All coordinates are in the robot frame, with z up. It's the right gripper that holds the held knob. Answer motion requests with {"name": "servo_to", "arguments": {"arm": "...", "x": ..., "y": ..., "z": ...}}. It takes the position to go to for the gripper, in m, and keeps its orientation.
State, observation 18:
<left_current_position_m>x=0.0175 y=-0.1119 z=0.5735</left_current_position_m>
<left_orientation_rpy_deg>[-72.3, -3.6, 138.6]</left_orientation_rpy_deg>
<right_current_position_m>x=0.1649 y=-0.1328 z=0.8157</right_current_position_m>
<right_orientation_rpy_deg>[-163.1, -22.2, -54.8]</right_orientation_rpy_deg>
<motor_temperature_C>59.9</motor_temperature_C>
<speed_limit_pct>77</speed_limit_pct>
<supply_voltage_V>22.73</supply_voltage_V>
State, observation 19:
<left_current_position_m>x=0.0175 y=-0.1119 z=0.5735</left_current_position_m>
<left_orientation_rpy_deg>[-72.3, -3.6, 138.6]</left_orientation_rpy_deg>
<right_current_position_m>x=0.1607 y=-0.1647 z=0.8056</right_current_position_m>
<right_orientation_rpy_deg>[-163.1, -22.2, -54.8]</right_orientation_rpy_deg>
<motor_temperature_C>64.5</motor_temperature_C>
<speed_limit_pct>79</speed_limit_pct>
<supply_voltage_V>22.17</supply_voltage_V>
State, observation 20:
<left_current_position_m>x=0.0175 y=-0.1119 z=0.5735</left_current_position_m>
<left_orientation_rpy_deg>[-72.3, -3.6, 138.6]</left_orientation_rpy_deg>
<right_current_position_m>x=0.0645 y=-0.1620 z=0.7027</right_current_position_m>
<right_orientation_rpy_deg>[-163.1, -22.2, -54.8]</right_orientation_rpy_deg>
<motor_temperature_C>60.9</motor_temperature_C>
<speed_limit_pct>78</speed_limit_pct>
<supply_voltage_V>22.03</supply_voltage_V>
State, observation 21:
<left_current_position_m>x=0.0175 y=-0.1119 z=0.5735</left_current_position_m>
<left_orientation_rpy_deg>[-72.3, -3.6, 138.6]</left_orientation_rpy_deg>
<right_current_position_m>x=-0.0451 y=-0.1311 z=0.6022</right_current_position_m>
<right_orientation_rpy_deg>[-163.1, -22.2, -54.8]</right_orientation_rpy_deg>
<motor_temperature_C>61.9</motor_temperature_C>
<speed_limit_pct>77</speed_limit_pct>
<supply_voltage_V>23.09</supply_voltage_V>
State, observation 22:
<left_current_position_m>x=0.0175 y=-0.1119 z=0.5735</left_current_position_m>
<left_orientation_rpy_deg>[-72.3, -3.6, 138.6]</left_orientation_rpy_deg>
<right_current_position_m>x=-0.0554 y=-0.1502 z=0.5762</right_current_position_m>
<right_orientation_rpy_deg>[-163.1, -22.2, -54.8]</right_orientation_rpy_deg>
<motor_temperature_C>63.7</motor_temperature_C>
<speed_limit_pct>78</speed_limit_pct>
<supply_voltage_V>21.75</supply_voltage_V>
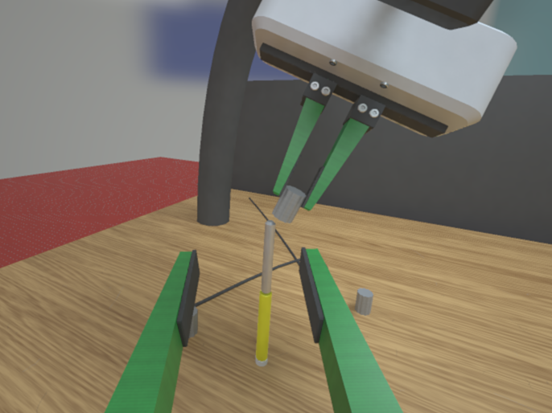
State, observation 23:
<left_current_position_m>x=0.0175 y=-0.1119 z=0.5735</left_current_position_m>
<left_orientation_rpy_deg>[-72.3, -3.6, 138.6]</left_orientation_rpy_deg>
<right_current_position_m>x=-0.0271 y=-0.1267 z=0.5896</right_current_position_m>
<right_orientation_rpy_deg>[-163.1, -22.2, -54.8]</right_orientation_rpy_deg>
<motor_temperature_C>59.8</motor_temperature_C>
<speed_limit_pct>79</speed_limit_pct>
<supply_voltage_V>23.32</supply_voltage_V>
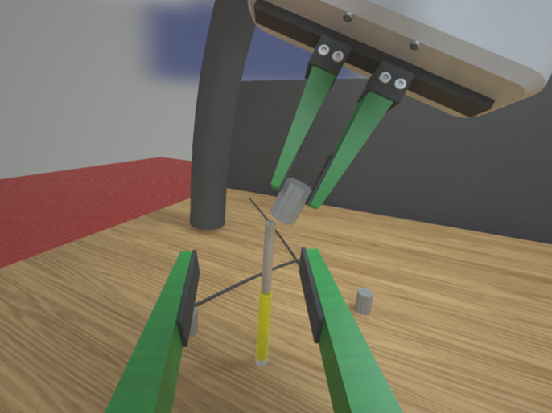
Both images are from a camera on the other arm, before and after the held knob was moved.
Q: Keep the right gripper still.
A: {"name": "servo_to", "arguments": {"arm": "right", "x": -0.0271, "y": -0.1267, "z": 0.5896}}
